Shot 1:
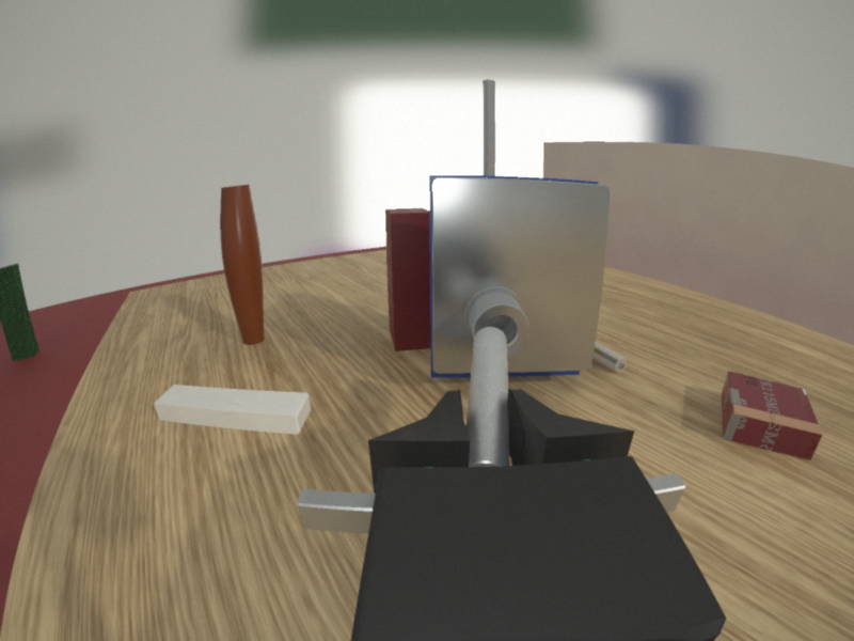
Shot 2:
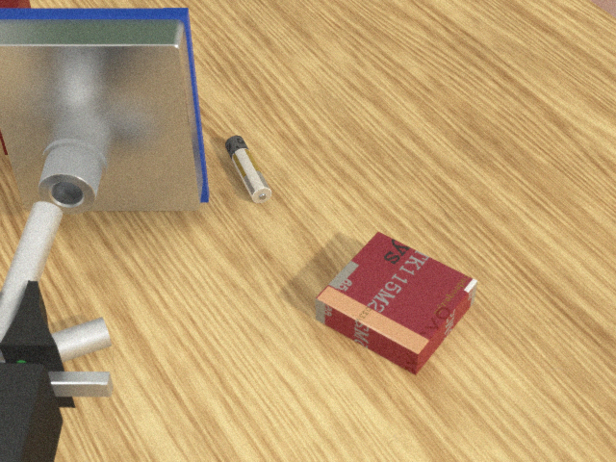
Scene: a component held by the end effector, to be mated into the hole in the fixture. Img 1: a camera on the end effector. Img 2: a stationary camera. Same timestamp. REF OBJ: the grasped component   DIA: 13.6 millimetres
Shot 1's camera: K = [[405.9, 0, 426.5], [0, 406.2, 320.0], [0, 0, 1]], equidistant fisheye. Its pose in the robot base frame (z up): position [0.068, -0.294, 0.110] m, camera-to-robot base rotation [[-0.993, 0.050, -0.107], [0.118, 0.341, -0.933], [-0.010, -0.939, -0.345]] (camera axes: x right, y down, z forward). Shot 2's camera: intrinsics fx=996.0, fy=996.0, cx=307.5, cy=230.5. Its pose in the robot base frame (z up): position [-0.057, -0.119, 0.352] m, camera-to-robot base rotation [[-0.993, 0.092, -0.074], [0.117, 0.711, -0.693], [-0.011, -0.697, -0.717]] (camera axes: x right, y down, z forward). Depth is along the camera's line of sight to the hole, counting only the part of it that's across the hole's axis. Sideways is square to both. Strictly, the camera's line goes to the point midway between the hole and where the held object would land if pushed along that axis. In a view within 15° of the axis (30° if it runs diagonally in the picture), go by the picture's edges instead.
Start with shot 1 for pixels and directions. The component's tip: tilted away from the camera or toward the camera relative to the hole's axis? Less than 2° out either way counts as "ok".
Toward
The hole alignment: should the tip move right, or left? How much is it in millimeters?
6 mm right
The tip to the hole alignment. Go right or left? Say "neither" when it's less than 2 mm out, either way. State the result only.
Right
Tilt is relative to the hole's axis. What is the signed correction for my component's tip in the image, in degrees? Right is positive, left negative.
-10°
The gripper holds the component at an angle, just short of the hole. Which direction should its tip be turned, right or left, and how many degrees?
Left, 10 degrees
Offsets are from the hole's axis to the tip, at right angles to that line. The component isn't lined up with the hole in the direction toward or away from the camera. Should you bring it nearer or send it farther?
Farther
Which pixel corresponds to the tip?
(490, 341)
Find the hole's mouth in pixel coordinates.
(501, 332)
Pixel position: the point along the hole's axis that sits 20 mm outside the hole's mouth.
(509, 350)
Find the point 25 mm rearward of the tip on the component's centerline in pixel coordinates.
(489, 377)
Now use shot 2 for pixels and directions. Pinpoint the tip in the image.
(47, 210)
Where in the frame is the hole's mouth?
(66, 194)
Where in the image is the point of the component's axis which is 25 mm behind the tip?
(30, 257)
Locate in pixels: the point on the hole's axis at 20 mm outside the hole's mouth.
(58, 226)
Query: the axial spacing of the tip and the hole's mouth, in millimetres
10
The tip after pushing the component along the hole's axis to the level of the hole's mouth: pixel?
(52, 194)
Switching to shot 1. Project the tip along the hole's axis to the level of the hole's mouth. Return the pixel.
(487, 331)
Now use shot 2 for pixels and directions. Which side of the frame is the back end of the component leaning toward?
Left
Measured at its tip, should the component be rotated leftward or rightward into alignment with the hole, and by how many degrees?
Leftward, 4°
